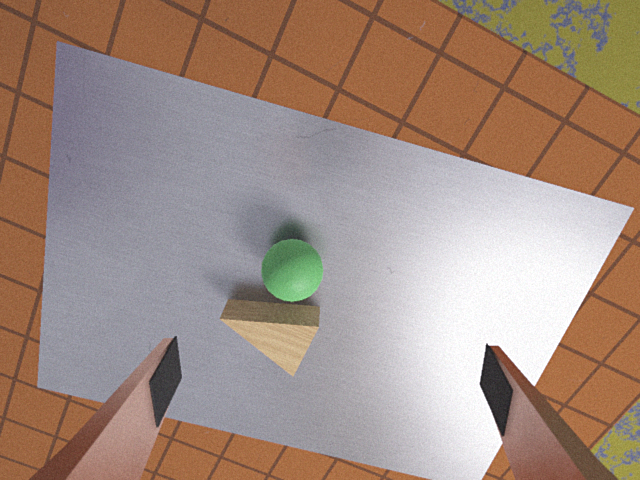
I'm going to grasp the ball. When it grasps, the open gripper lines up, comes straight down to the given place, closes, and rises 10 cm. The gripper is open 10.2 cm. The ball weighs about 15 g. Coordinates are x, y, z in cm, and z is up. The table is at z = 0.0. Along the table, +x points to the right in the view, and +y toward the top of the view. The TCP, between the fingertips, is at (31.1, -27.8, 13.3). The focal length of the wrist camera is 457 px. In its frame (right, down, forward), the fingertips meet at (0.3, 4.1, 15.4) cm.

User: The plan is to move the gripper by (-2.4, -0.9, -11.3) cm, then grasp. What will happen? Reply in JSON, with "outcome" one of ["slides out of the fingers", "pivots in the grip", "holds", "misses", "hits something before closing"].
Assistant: {"outcome": "holds"}

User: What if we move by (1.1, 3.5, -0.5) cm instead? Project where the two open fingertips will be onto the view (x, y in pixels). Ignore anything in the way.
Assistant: (206, 257) and (527, 263)

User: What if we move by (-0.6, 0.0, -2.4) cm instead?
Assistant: (183, 318) and (446, 324)

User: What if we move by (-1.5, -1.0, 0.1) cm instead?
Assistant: (138, 381) and (433, 388)

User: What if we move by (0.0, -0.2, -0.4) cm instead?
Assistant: (184, 354) and (478, 360)
